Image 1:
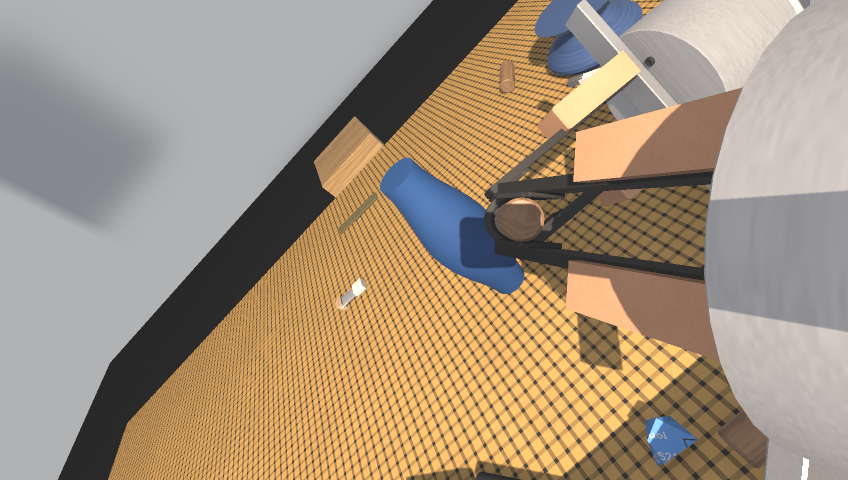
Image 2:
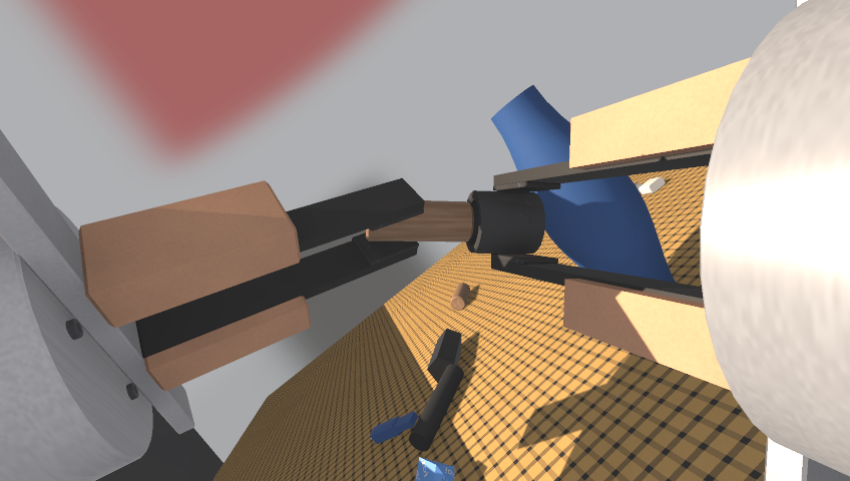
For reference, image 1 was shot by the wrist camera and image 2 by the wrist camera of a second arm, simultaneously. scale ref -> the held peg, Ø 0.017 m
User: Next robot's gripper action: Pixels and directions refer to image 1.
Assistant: It's lined up and straight, so slide it straight in.
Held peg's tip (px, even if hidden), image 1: [512, 219]
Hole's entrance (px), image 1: [511, 219]
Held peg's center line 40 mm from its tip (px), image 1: [520, 219]
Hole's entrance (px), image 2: [471, 222]
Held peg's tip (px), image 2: [469, 221]
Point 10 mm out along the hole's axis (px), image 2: [448, 221]
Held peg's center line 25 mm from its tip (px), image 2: [410, 220]
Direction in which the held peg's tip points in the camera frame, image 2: [0.99, 0.01, 0.15]
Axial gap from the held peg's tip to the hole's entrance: 1.2 mm
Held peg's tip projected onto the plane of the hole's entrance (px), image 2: [471, 222]
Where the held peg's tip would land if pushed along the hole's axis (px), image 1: [511, 219]
